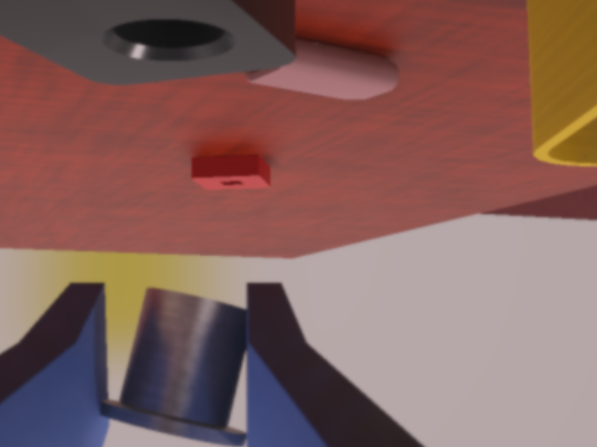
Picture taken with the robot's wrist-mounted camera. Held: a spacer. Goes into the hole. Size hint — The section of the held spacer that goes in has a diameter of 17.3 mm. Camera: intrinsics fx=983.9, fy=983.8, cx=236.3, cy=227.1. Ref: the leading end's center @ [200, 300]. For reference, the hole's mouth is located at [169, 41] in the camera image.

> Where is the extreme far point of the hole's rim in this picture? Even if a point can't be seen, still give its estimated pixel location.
[169, 58]

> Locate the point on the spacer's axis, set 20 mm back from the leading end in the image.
[170, 427]

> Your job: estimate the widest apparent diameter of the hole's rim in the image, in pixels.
111 px

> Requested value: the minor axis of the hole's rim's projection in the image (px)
35 px

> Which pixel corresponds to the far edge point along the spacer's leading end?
[199, 303]

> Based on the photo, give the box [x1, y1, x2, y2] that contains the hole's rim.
[113, 22, 224, 58]

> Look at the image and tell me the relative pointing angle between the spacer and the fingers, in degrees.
70°

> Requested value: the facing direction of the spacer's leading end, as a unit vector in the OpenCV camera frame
[0.23, -0.96, 0.14]

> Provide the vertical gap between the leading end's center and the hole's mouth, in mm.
42 mm

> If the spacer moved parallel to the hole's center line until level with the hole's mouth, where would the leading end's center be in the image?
[201, 42]

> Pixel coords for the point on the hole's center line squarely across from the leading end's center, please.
[166, 300]

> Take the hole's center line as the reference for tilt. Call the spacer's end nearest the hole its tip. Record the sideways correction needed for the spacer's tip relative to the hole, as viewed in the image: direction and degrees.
Left, 13°

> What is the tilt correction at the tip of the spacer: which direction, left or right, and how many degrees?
Left, 13°

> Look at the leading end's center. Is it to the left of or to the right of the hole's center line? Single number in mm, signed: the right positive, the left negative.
5

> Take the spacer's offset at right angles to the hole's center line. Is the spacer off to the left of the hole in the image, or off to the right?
It's off to the right.

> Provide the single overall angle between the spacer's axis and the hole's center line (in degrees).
13°
